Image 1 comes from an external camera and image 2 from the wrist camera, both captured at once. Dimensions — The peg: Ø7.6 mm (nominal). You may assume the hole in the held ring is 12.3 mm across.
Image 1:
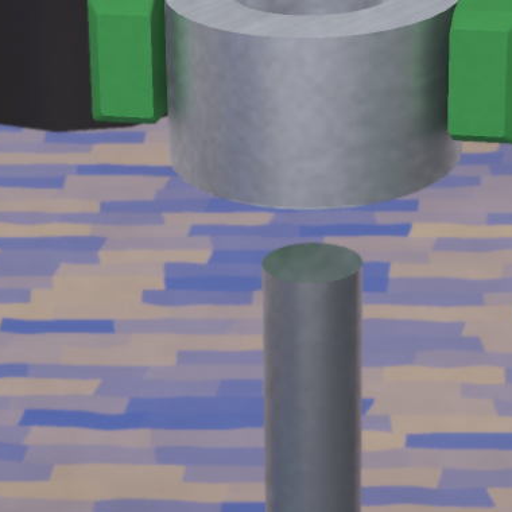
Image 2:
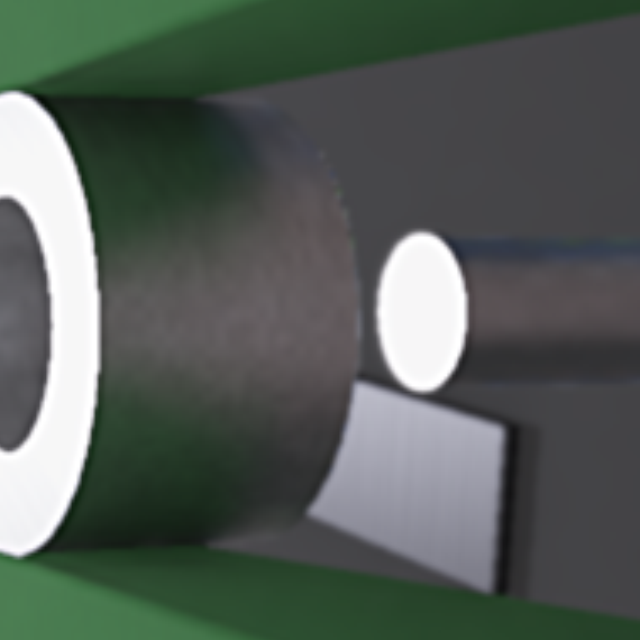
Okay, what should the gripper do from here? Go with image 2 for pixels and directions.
It's lined up and straight, so push it straight on.

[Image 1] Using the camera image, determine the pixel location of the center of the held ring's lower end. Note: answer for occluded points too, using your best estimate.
[314, 154]

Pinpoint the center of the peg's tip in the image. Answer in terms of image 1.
[312, 262]

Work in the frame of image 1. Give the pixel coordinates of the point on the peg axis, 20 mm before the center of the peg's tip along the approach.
[311, 10]

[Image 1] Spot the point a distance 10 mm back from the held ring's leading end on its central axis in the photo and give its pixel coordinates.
[313, 25]

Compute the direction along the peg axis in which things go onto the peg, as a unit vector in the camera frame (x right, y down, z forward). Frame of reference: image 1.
[0.06, 0.88, 0.47]

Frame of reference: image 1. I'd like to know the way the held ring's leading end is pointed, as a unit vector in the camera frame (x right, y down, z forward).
[0.06, 0.88, 0.47]

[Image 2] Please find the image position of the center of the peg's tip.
[421, 312]

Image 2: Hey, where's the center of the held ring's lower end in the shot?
[249, 321]

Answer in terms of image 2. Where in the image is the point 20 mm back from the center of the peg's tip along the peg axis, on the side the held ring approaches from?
[50, 315]

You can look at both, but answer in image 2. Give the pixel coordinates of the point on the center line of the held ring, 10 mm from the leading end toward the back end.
[60, 323]

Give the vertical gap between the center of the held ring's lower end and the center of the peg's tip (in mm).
9.1 mm

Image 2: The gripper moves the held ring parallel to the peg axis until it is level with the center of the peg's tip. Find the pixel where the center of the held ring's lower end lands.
[413, 319]

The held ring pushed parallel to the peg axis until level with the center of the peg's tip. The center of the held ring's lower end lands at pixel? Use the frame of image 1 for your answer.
[314, 267]
